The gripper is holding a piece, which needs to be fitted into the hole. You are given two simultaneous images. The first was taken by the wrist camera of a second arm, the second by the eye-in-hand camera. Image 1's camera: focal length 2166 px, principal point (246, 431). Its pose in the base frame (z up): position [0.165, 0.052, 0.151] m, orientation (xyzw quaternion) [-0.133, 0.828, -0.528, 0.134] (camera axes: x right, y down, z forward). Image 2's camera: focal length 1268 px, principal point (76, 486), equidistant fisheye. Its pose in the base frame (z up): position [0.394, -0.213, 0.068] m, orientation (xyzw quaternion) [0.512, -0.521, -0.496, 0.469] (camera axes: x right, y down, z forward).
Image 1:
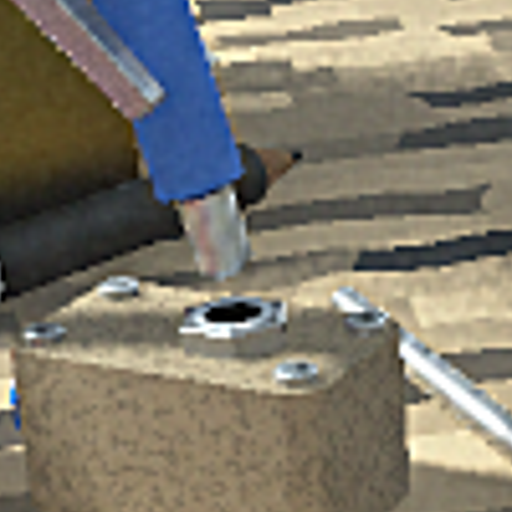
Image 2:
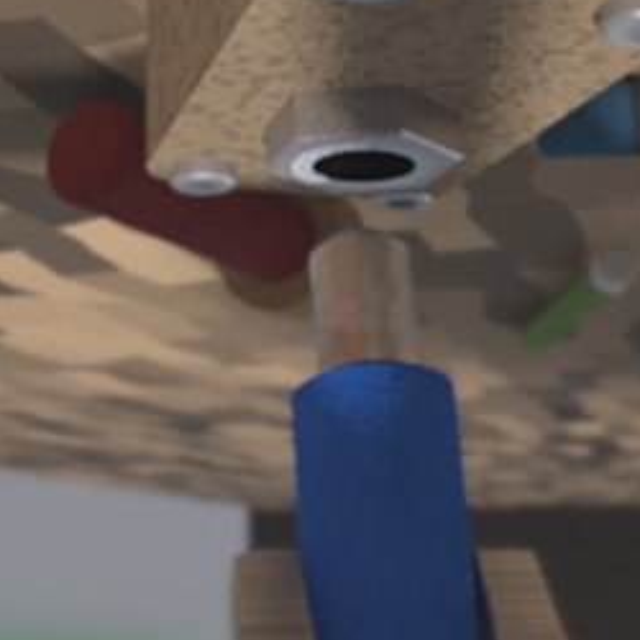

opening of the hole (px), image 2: (364, 166)
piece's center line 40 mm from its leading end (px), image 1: (146, 18)

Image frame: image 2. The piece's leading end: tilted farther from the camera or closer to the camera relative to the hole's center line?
farther

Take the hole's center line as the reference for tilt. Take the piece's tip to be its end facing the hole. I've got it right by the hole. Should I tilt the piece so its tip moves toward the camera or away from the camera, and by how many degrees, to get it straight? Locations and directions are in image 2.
Tip toward the camera, 13.8°
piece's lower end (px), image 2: (358, 245)

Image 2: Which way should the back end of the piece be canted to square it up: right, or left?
It should be canted left.

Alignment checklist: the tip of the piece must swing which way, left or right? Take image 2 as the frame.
right
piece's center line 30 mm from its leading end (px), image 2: (387, 586)
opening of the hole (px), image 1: (232, 313)
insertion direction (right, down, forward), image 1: [0.08, 0.91, 0.41]
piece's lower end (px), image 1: (229, 272)
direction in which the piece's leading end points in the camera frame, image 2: [0.00, -0.95, 0.31]
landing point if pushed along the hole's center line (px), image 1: (233, 315)
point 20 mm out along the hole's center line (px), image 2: (368, 392)
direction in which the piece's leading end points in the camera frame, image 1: [0.30, 0.91, 0.28]
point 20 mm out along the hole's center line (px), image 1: (221, 189)
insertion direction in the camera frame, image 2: [0.02, -1.00, 0.07]
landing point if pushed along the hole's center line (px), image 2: (355, 167)

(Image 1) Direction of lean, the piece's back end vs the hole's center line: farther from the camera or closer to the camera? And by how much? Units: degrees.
farther, 7.3°

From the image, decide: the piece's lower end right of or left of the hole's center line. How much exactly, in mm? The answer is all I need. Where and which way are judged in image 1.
0.0 mm

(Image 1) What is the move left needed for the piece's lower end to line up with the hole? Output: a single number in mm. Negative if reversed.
0.0

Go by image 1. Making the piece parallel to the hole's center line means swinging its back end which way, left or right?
right
